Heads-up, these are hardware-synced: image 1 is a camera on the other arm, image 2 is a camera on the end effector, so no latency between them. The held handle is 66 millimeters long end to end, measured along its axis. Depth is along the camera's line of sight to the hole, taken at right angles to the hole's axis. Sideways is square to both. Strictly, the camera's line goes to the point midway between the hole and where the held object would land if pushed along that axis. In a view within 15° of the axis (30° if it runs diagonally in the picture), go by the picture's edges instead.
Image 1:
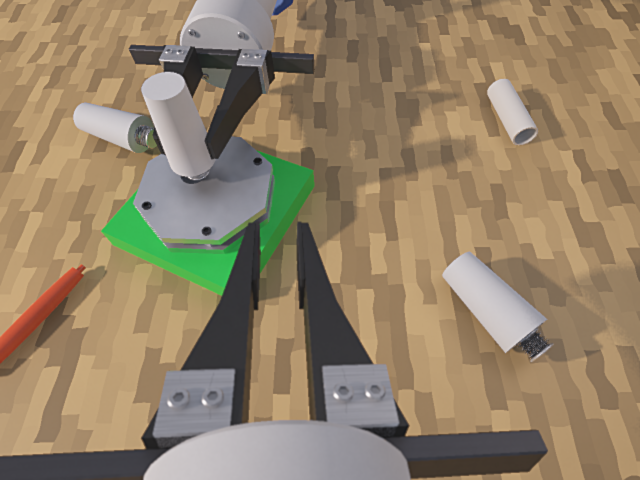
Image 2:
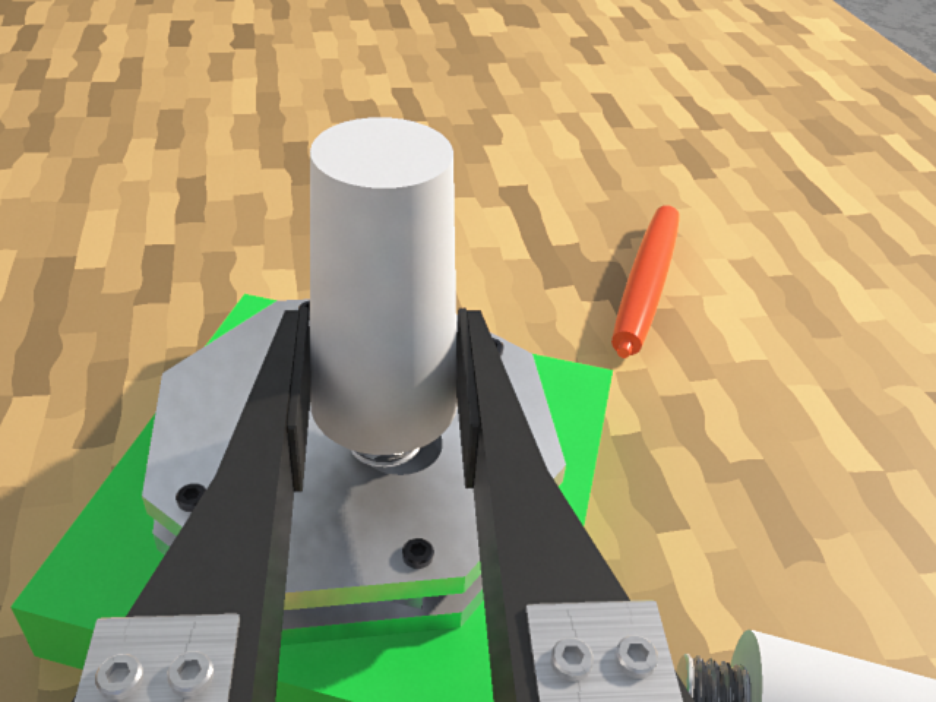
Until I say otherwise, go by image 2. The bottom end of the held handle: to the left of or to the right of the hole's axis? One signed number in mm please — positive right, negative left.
-3.3
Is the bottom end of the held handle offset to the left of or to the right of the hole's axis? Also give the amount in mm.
3.3 mm left
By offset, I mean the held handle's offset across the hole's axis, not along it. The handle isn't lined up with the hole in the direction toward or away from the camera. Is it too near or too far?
Too near
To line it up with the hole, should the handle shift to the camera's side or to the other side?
the other side
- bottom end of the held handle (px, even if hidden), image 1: (198, 171)
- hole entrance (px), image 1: (193, 173)
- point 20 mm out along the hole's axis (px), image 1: (184, 152)
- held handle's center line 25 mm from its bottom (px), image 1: (186, 143)
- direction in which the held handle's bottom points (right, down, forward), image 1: [0.03, 0.53, 0.85]
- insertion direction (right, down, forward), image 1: [0.04, 0.52, 0.85]
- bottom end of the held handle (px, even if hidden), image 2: (384, 439)
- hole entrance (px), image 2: (400, 442)
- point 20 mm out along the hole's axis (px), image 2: (401, 372)
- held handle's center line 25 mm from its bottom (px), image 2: (384, 348)
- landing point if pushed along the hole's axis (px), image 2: (384, 445)
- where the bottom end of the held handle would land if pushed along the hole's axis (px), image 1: (198, 173)
